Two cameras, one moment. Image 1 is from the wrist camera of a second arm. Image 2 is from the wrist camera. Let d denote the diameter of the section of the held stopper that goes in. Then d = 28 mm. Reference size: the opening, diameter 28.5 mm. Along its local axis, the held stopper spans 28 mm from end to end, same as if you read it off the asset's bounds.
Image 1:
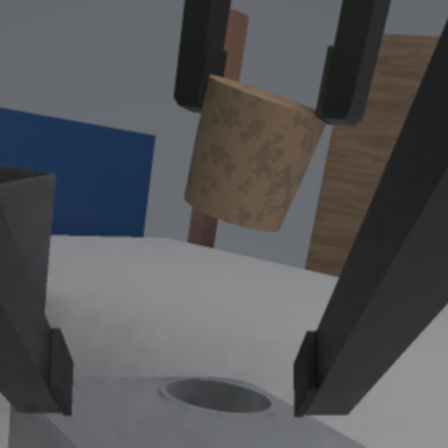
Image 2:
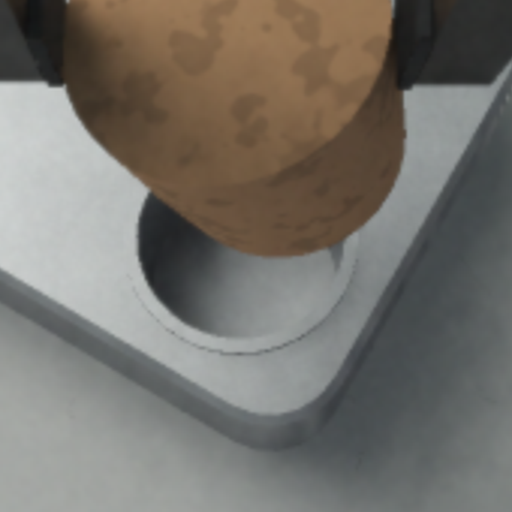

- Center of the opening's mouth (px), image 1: x=218, y=395
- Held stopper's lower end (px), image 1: x=232, y=212
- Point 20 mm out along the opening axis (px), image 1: x=231, y=321
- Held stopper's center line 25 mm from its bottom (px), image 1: x=265, y=109
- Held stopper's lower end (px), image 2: x=285, y=141
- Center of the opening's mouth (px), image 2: x=240, y=236
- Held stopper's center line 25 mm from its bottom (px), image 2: x=229, y=39
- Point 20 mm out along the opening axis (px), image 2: x=236, y=194
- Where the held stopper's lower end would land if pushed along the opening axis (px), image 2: x=282, y=251
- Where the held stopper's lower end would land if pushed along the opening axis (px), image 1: x=204, y=388
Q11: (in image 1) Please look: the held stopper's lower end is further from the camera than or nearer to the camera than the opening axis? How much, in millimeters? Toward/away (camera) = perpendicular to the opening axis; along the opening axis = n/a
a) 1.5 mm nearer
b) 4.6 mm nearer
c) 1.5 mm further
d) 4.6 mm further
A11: d
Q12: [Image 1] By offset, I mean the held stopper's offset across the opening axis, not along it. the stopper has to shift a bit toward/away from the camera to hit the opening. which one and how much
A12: toward, 4.6 mm
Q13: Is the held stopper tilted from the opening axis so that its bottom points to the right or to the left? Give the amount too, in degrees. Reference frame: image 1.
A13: Left, 9°
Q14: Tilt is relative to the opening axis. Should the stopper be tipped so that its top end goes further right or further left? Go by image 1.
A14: left
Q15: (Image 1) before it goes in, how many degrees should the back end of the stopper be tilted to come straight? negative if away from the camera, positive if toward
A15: -8°
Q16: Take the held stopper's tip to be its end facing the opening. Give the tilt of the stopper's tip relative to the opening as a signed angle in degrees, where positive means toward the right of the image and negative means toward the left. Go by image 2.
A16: +12°
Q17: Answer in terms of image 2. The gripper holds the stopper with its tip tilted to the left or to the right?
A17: The tip is tilted to the right.
